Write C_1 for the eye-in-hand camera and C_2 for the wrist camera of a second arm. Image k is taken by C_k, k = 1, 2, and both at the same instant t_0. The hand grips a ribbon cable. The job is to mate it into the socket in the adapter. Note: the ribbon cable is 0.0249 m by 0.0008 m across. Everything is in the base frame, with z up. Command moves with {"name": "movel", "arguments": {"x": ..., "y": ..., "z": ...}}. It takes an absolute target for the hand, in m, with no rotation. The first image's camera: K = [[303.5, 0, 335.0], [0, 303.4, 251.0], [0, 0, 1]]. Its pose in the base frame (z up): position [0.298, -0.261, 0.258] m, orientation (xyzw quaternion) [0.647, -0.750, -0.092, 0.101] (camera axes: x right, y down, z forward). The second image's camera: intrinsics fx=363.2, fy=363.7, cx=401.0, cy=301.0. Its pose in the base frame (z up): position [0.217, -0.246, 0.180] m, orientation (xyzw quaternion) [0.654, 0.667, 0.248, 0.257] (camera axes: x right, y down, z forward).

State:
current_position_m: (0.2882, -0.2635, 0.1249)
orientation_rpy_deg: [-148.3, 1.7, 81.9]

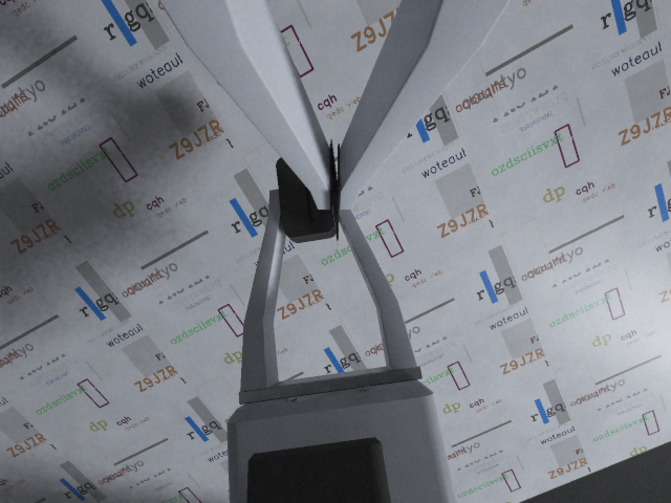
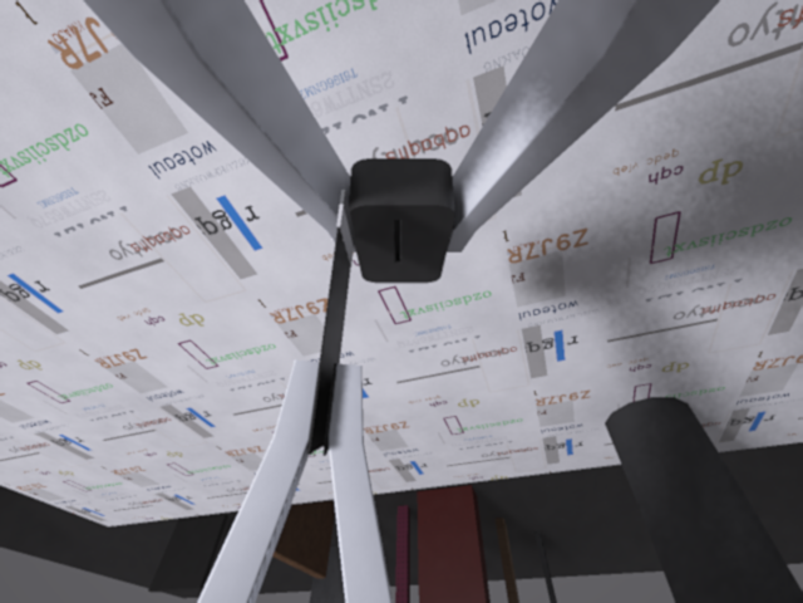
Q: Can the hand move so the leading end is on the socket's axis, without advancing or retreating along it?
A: {"name": "movel", "arguments": {"x": 0.3033, "y": -0.2503, "z": 0.1171}}
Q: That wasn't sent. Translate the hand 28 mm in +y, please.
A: {"name": "movel", "arguments": {"x": 0.2882, "y": -0.2355, "z": 0.1249}}
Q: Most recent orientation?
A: [-148.3, 1.7, 81.9]
